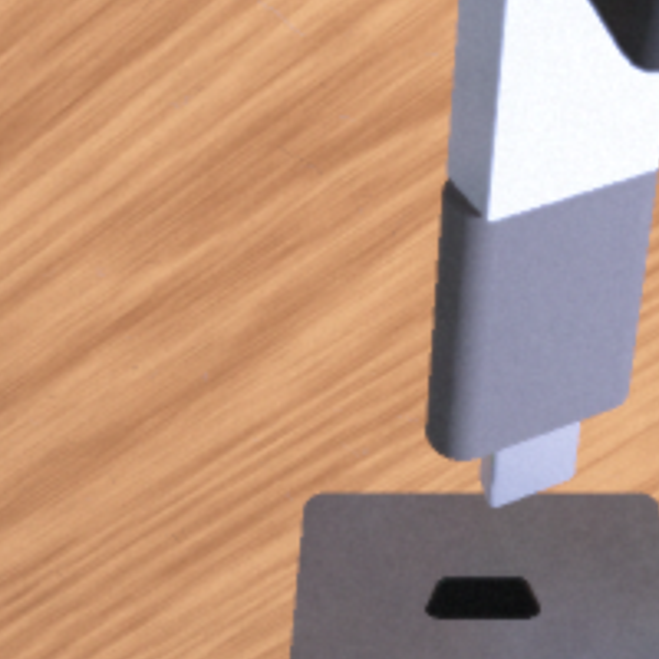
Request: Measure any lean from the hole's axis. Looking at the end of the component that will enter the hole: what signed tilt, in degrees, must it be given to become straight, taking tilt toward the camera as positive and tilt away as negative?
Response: 6°
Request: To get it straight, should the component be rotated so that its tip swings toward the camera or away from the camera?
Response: Toward the camera
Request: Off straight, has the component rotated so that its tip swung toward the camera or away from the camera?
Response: Away from the camera
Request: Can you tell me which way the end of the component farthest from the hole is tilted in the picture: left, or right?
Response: Right
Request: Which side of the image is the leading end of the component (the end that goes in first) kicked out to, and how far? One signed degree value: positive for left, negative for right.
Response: 4°
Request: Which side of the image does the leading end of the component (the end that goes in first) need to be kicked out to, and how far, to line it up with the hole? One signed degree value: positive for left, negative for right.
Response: -4°
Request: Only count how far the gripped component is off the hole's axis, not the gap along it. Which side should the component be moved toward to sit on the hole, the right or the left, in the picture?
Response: left
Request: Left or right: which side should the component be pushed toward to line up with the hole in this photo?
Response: left
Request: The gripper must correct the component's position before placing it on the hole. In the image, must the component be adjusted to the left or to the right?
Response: To the left
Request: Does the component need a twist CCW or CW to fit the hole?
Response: It needs a 30° twist CW.
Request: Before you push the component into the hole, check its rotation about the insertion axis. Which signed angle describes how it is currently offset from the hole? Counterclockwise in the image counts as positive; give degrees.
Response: +30°
